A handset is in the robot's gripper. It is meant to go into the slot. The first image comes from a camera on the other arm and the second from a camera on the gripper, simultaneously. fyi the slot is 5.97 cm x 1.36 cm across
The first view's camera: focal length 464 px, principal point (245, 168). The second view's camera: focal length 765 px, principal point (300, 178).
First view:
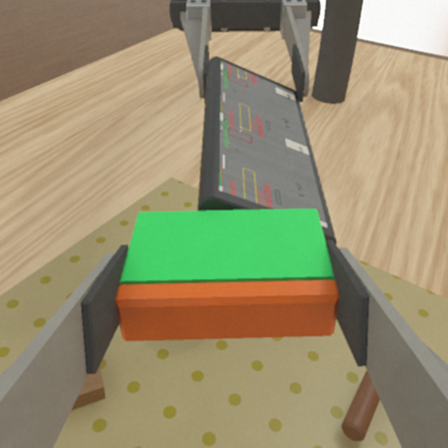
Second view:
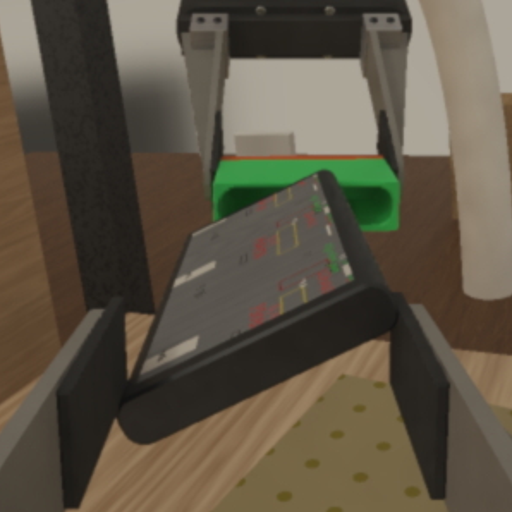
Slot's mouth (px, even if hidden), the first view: (228, 229)
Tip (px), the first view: (269, 228)
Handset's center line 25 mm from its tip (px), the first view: (265, 186)
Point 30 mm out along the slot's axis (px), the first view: (228, 182)
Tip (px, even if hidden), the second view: (261, 214)
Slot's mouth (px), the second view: (306, 207)
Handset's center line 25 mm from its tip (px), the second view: (261, 233)
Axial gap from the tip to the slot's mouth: 2.1 mm
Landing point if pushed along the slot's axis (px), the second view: (262, 212)
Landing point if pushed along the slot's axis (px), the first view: (270, 232)
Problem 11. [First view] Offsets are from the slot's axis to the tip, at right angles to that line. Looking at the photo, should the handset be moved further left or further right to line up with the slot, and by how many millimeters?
Further left, 15.3 mm
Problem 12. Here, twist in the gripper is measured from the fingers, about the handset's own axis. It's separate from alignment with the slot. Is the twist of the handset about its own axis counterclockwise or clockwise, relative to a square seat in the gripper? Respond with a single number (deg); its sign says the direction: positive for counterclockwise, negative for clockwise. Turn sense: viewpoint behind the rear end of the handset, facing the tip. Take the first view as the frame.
26
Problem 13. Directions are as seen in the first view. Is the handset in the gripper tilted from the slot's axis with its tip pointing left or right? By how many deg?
0°
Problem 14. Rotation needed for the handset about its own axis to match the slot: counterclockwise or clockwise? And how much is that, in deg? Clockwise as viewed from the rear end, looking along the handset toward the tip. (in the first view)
26° clockwise
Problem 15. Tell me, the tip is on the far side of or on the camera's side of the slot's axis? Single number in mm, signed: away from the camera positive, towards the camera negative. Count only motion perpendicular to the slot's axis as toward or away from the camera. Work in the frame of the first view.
2.6
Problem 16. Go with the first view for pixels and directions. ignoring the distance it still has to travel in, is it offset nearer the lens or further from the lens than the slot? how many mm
further from the lens, 2.6 mm
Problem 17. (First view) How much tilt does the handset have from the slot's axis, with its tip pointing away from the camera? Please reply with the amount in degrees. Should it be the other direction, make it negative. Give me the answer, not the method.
4
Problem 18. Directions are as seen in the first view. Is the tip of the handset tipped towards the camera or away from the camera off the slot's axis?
Away
